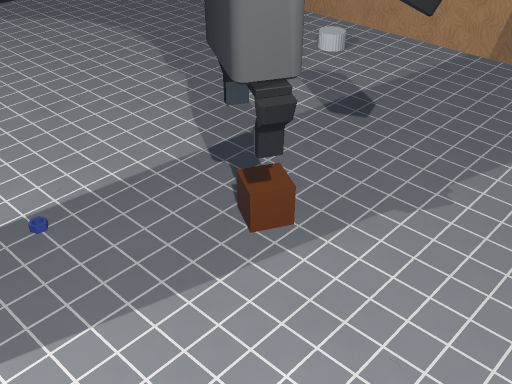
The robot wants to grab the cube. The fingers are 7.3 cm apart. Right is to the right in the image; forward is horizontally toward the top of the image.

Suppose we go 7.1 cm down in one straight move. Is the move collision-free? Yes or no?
Yes
